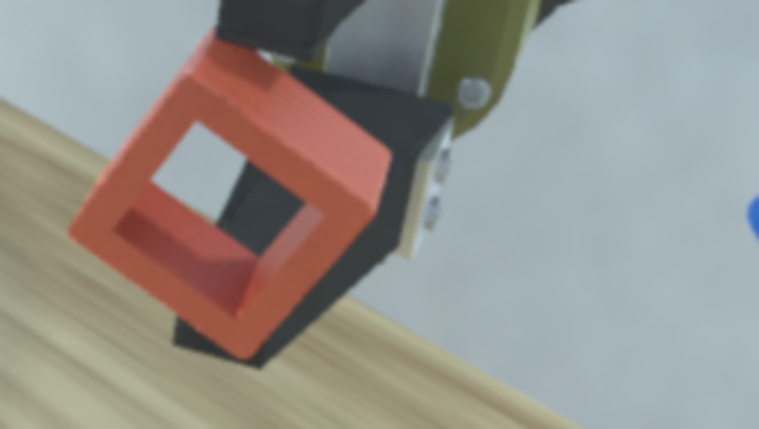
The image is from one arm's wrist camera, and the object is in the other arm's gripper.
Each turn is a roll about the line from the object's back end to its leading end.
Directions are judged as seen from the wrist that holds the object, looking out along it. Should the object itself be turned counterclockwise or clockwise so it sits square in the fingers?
clockwise

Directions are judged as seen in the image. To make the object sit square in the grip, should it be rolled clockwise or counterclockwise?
counterclockwise

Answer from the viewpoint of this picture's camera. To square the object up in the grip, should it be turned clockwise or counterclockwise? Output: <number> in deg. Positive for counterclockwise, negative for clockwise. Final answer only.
27

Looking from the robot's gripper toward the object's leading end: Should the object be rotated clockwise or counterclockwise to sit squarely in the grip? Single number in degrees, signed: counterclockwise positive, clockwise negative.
-27
